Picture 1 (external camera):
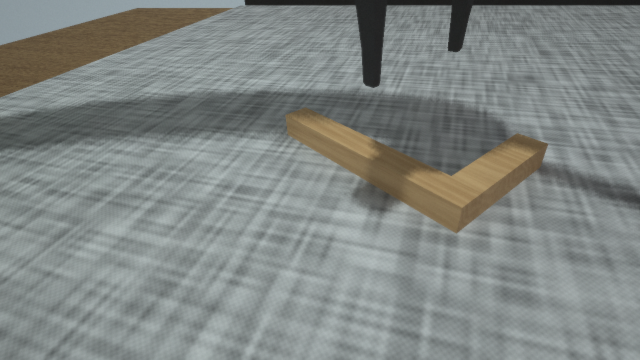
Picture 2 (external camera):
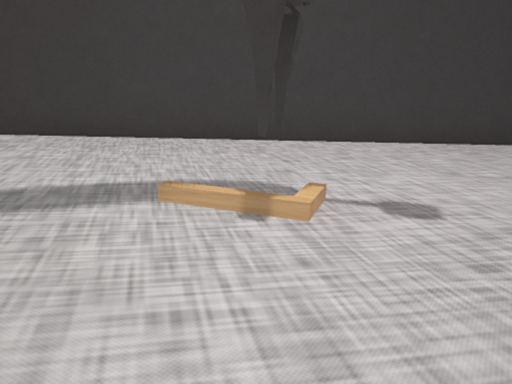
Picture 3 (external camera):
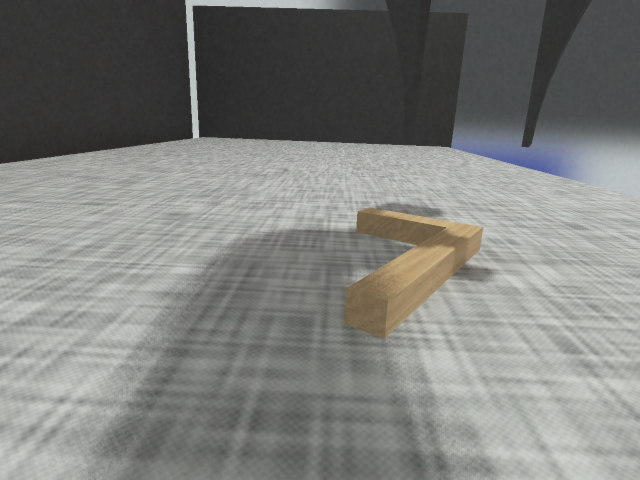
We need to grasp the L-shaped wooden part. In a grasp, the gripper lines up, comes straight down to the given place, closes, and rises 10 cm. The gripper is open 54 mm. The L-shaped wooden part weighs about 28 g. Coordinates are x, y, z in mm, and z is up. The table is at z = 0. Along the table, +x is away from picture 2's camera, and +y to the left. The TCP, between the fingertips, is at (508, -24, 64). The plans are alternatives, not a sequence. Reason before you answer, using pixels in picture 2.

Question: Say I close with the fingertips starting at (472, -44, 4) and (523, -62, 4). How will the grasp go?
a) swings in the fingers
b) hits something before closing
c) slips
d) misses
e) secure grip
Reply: Open fingertips: (296, 222) and (311, 205)
Their height above the table: 4 mm
Way in: a finger hits the L-shaped wooden part at (309, 193).
Answer: b

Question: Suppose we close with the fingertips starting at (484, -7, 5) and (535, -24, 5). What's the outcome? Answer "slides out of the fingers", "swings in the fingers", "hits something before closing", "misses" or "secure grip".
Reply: Open fingertips: (244, 213) and (266, 198)
Their height above the table: 5 mm
Way in: clear.
The fingers overlap it by 9 mm from their tips.
Width at the pads: 16 mm
Once gripped, the pads press on it head-on.
Weight: about 28 g
Center of mass: (258, 199), 13 mm horizontally from the middle of where it's gripped
The pads can hold that.
Answer: secure grip
